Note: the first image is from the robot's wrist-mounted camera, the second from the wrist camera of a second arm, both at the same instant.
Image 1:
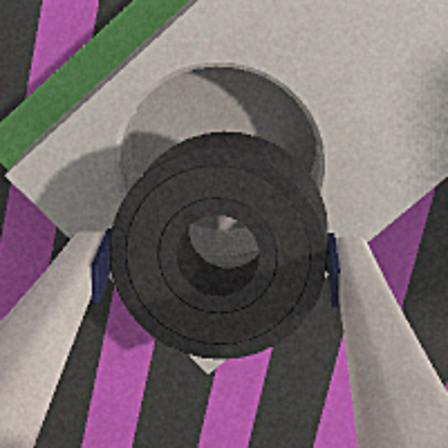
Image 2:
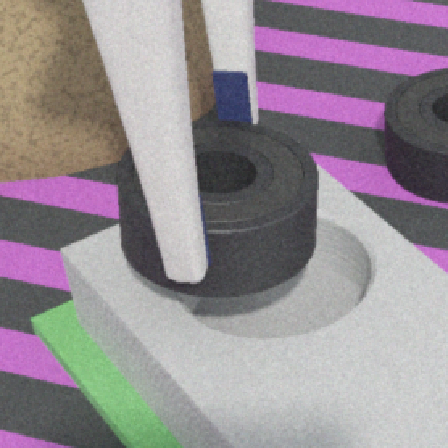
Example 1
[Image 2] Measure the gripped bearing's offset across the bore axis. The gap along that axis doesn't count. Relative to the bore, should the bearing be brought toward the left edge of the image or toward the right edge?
It should be brought toward the right edge.
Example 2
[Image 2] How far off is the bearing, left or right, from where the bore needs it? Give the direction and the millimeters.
10.0 mm left
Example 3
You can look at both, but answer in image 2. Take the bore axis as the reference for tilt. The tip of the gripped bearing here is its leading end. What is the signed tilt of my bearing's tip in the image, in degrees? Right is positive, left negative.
-6°
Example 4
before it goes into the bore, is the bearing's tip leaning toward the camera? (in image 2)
yes
